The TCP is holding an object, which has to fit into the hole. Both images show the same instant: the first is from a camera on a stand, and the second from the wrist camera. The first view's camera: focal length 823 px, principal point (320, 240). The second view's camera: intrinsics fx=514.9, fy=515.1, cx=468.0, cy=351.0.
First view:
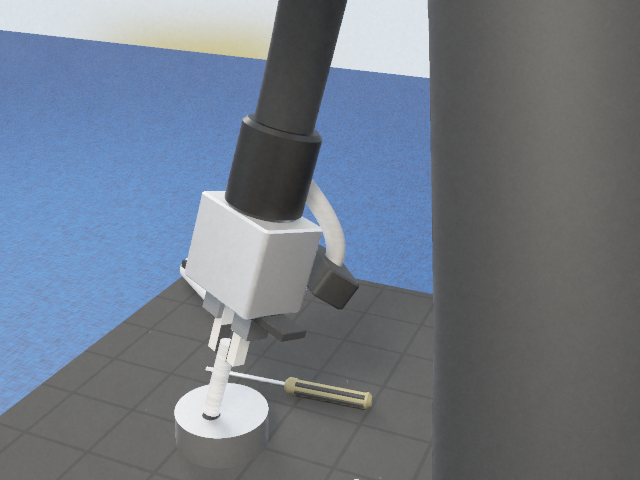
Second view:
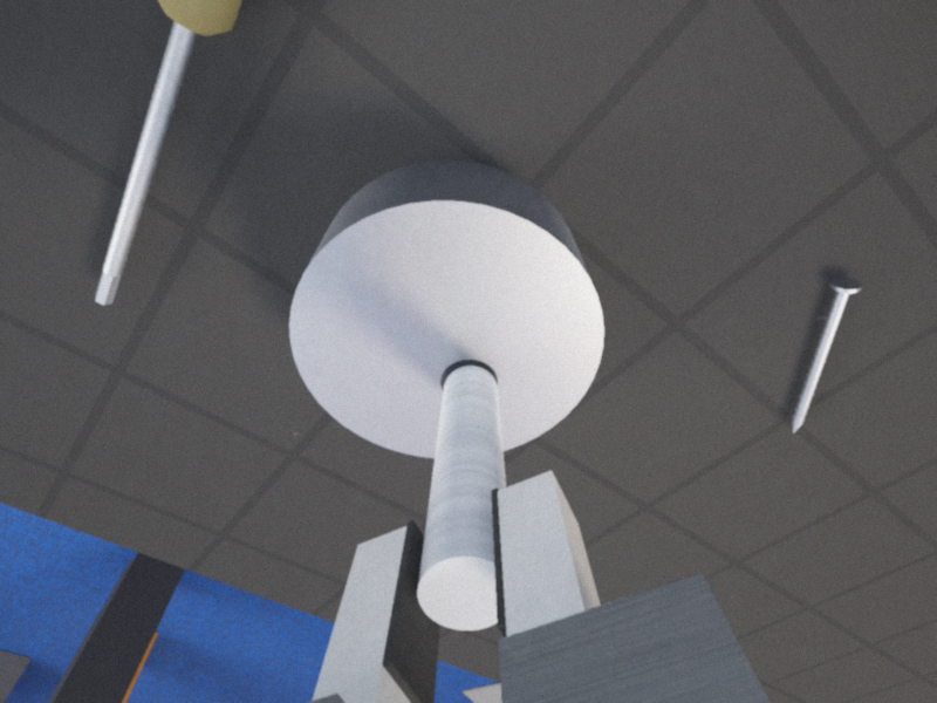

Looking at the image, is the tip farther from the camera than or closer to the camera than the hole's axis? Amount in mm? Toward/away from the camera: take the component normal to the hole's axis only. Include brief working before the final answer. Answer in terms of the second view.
The second view: tip at (470, 390), hole at (469, 382)
The first view: tip at (211, 411), hole at (211, 414)
Let g be the gap along the axis, d the offset away from the second view's camera, and s the offset to the right in the second view
s ≈ 0.3 mm
In the second view it looks 1.9 mm out along the axis: 0.63 g + 0.77 d = 1.9
In the first view it looks 2.2 mm out along the axis: 0.81 g - 0.1 d - 0.58 s = 2.2
Solving: g = 2.9 mm, d = 0.1 mm
=> 0.1 mm farther
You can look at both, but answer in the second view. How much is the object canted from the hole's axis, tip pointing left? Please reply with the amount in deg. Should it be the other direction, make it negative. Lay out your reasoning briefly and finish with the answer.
Tip at (470, 390)
50 mm back along its center line: (467, 545)
If it were straight, that would be at (473, 602)
The difference has a component of 5.1 px left
At about 6.79 px/mm, that's 5.1 / 6.79 = 0.8 mm
Its tail end leans asin(0.8 / 50) = 1° that way, so its tip points right
=> -1
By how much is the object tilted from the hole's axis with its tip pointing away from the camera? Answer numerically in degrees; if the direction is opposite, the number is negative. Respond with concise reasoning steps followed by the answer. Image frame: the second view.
Tip at (470, 390)
50 mm back along its center line: (467, 545)
If it were straight, that would be at (473, 602)
The difference has a component of 46.5 px closer to the camera
At about 3.77 px/mm, that's 46.5 / 3.77 = 12.3 mm
Its tail end leans asin(12.3 / 50) = 14° that way, so its tip points farther from the camera
=> 14
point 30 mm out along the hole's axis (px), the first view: (210, 380)
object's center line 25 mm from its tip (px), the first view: (218, 382)
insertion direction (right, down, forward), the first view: [-0.03, 0.91, 0.40]
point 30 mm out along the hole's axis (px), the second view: (470, 483)
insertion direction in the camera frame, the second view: [0.00, -0.59, 0.81]
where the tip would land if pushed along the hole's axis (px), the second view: (470, 382)
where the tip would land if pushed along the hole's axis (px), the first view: (211, 415)
